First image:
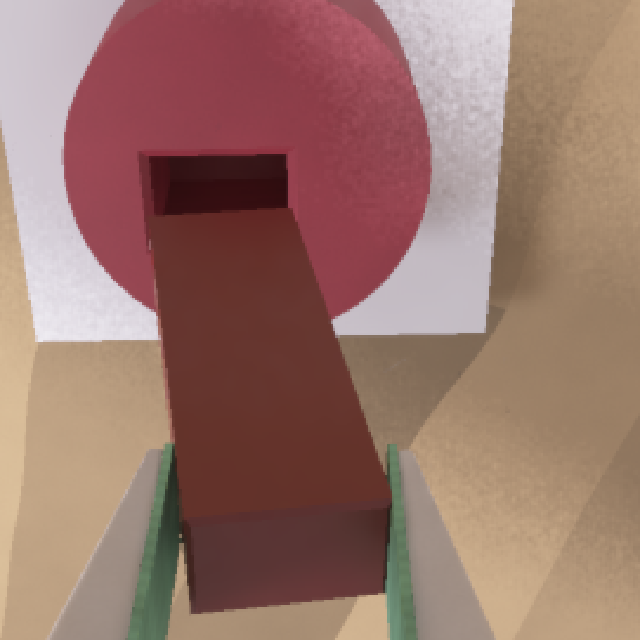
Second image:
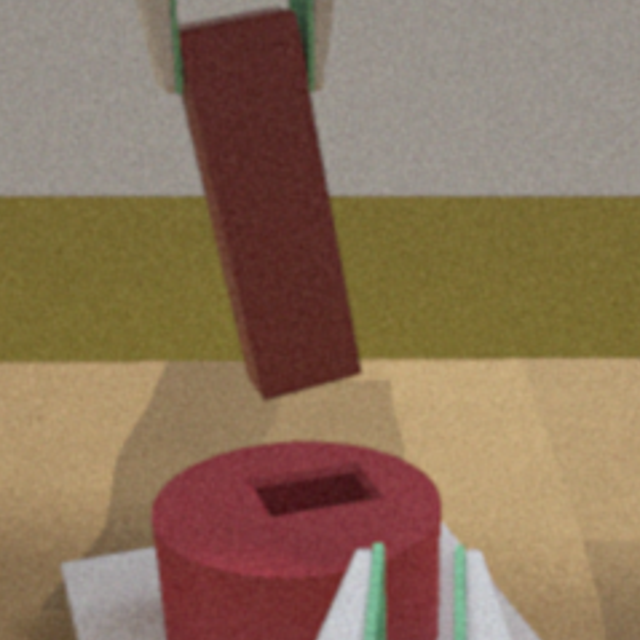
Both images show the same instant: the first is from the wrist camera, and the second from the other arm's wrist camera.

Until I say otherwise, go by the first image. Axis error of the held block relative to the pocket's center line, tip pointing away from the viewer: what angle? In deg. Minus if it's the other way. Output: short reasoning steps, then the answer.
Tip at [221, 251]
50 mm back along its center line: [253, 397]
If it were straight, that would be at [206, 384]
The difference has a component of 9.5 px away from the viewer
At about 5.45 px/mm, that's 9.5 / 5.45 = 1.7 mm
Its tail end leans asin(1.7 / 50) = 2° that way, so its tip points toward the viewer
Final answer: -2
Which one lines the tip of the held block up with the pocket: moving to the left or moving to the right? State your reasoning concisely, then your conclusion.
Tip at [221, 251], pocket at [220, 202]
Gap along the axis ≈ 35.1 mm
Pushed straight in, it lands at [228, 184]
Its miss has a component of 6.6 px to the right
Scale that way ≈ 4.58 px/mm
Offset = 6.6 / 4.58 = 1.4 mm
Final answer: Left
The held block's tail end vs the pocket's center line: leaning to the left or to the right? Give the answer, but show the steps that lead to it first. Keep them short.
Tip at [221, 251]
50 mm back along its center line: [253, 397]
If it were straight, that would be at [206, 384]
The difference has a component of 48.5 px to the right
At about 6.37 px/mm, that's 48.5 / 6.37 = 7.6 mm
Its tail end leans asin(7.6 / 50) = 9° that way, so its tip points to the left
Final answer: Right
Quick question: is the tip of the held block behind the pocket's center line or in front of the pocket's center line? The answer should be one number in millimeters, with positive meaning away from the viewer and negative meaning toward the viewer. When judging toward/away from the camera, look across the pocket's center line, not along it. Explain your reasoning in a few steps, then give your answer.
The first image: tip at [221, 251], pocket at [220, 202]
The second image: tip at [305, 378], pocket at [313, 488]
Let g be the gap along the axis, d the offset away from the first image's camera, and s the offset to the right in the first image
s ≈ 1.4 mm
In the first image it looks 9.1 mm out along the axis: 0.38 g + 0.93 d - 0.01 s = 9.1
In the second image it looks 29.1 mm out along the axis: 0.89 g + 0.45 d - 0.05 s = 29.1
Solving: g = 35.1 mm, d = -4.5 mm
Final answer: -4.5
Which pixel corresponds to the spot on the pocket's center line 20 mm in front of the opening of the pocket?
[215, 239]
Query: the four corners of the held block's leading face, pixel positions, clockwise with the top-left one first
[152, 218], [286, 209], [286, 282], [158, 291]
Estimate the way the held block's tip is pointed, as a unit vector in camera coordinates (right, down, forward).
[-0.15, -0.60, 0.79]
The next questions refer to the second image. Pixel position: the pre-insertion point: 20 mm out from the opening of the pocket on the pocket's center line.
[310, 424]
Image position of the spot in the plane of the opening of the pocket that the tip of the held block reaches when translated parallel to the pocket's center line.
[310, 496]
